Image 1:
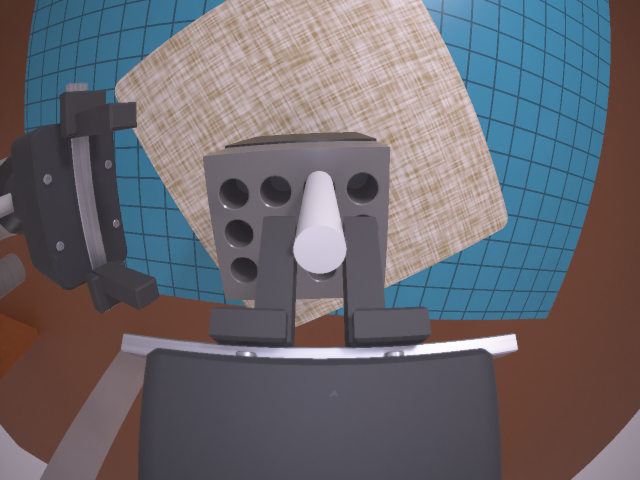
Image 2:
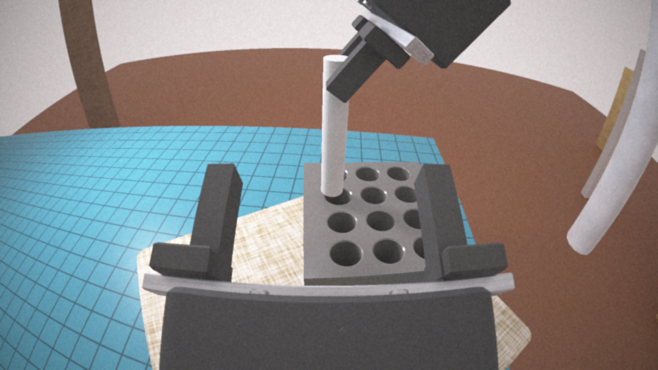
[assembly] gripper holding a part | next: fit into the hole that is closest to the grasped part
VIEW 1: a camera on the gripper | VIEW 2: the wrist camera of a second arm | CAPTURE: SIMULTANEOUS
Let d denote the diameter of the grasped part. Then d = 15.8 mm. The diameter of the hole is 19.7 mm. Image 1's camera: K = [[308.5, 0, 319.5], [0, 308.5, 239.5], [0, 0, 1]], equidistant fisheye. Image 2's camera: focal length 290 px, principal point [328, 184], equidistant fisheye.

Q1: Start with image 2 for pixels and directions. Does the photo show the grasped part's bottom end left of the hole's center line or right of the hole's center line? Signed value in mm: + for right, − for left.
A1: -5.0
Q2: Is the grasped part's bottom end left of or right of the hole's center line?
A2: left
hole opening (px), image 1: [318, 190]
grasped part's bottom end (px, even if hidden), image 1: [319, 183]
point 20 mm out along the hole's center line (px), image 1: [318, 198]
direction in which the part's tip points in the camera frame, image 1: [0.00, -0.38, 0.93]
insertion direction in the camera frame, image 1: [0.00, -0.38, 0.93]
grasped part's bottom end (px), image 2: [331, 190]
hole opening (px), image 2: [338, 195]
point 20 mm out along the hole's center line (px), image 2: [339, 173]
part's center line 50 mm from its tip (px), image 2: [334, 130]
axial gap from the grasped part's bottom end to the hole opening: 4.5 mm
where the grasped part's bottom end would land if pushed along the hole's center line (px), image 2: [331, 195]
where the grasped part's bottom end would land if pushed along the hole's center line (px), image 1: [319, 182]
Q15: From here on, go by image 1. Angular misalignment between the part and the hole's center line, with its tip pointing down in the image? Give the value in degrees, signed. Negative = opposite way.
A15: 0
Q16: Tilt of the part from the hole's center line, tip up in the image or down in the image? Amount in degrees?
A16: 0 degrees
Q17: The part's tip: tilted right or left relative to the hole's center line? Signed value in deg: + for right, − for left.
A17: 0
